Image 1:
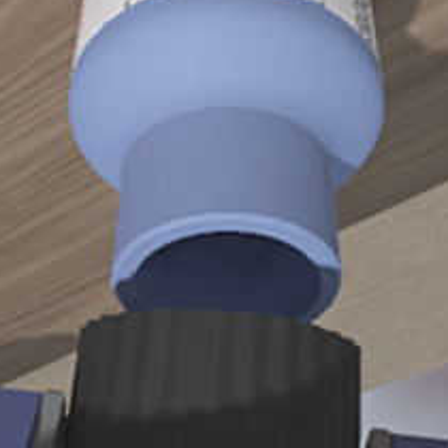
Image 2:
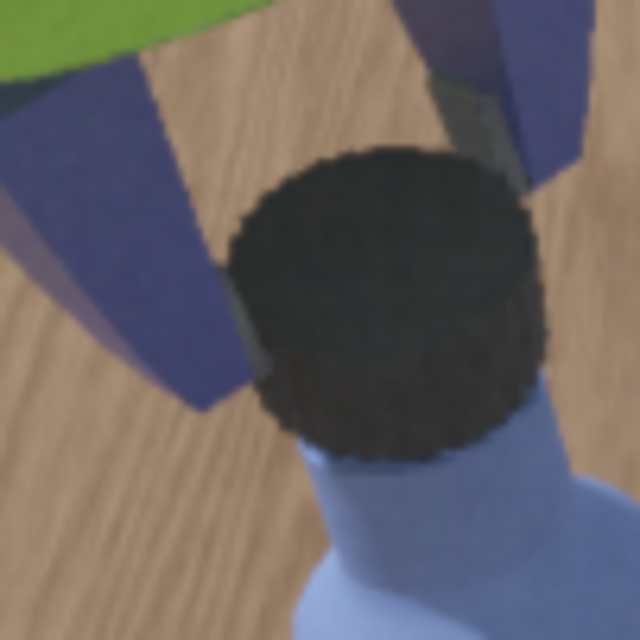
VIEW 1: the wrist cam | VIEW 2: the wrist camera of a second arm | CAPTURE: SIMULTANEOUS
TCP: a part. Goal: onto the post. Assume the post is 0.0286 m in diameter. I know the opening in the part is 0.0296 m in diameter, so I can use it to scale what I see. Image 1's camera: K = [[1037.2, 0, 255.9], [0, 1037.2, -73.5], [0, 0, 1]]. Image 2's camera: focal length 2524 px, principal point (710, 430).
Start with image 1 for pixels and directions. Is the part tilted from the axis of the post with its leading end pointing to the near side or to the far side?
near side
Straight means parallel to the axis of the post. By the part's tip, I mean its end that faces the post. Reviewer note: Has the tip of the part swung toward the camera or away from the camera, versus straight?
The tip has swung 18° toward the camera.
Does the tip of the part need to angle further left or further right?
Further left
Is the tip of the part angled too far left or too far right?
Too far right
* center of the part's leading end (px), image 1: (220, 344)
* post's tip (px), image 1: (227, 287)
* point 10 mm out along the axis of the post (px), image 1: (226, 364)
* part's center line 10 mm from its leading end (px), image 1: (213, 437)
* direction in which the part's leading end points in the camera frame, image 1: [0.06, -0.83, 0.55]
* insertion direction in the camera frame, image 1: [-0.02, -0.62, 0.78]
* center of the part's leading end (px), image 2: (400, 349)
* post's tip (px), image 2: (419, 398)
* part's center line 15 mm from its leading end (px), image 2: (381, 252)
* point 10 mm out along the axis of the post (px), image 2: (395, 323)
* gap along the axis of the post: 7.2 mm
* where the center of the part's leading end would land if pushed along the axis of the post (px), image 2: (417, 403)
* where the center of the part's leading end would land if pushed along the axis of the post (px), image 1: (221, 289)
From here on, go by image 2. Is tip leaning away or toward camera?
away
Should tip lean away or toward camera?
toward
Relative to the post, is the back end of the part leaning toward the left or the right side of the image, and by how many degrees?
Toward the right side, 4 degrees
